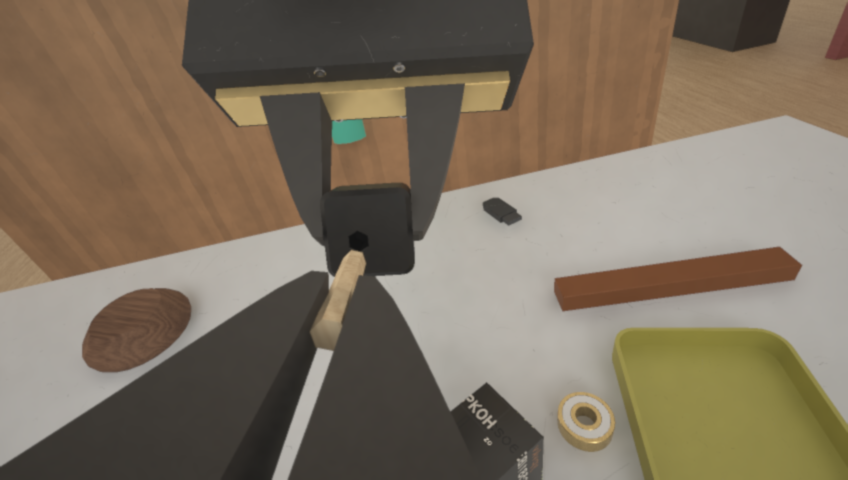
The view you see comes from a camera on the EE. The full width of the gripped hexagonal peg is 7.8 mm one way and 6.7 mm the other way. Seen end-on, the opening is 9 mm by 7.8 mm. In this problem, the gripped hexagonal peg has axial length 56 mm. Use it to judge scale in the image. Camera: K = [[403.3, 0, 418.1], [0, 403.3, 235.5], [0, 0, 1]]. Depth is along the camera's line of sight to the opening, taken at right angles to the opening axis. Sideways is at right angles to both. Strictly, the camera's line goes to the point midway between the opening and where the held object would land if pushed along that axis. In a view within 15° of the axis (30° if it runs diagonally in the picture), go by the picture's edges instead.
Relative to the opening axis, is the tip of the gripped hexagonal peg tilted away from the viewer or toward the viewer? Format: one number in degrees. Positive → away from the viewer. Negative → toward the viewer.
+1

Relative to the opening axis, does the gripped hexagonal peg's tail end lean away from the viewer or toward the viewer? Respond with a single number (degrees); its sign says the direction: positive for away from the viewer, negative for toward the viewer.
-1

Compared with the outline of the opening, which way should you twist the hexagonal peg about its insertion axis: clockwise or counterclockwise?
Twist it clockwise.

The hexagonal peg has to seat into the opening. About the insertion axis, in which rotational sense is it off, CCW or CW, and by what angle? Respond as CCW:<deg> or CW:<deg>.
CCW:12

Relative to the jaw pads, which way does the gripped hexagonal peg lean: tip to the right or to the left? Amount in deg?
3 degrees left

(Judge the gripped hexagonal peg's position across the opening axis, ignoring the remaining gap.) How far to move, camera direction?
1.6 mm away from the camera.

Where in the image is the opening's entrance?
(358, 241)

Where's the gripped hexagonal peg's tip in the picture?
(354, 260)

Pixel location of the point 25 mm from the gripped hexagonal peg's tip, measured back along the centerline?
(345, 285)

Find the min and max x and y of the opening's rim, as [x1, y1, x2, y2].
[348, 231, 368, 251]

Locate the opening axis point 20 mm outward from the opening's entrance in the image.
(350, 254)

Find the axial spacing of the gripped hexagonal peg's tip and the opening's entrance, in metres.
0.0288

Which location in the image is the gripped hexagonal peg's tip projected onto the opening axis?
(347, 261)

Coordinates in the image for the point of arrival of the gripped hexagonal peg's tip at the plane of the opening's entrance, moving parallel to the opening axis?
(364, 241)

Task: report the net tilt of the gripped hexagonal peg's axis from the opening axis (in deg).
3
